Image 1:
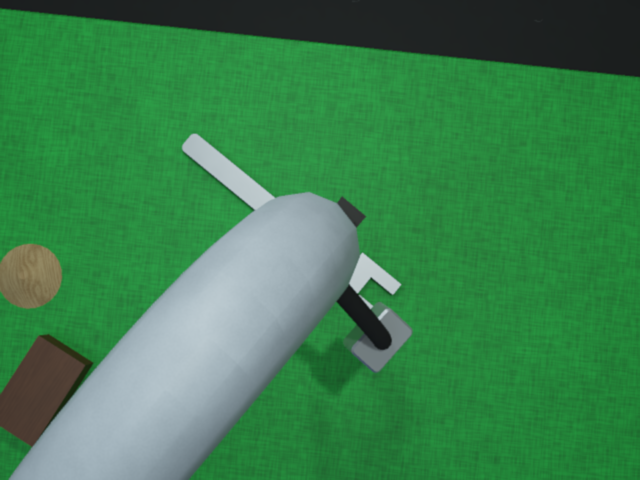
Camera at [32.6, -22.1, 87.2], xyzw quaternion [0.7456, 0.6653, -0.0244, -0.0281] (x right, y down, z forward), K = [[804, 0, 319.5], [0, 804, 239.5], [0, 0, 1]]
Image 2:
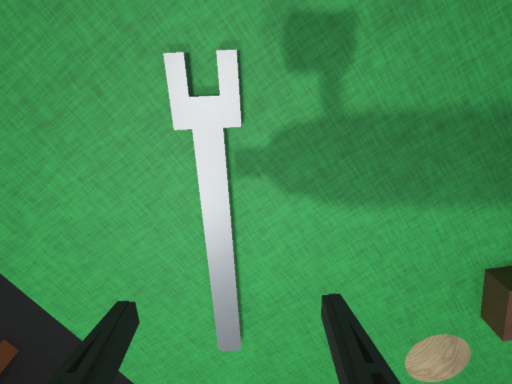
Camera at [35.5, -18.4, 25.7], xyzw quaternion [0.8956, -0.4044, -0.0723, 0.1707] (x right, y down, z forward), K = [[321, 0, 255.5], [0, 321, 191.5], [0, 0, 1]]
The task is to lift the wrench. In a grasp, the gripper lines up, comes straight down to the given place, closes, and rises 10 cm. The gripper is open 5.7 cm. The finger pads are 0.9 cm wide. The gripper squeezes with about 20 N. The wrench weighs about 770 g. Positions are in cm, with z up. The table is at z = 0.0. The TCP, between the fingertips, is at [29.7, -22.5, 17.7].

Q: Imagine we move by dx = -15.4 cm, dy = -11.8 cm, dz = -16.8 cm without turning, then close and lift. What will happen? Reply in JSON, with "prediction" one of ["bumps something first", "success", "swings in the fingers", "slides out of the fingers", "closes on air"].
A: {"prediction": "swings in the fingers"}

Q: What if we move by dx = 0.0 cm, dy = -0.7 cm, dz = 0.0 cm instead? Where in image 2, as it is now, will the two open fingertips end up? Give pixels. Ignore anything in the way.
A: [155, 322] and [335, 316]

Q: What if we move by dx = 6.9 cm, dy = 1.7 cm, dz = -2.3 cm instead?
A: [241, 94] and [425, 88]

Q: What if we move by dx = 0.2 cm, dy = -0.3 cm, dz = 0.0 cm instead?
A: [150, 312] and [332, 306]

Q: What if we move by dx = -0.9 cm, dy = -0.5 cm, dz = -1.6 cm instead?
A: [151, 302] and [305, 296]

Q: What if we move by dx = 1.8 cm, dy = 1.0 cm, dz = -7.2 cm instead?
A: [190, 176] and [305, 172]
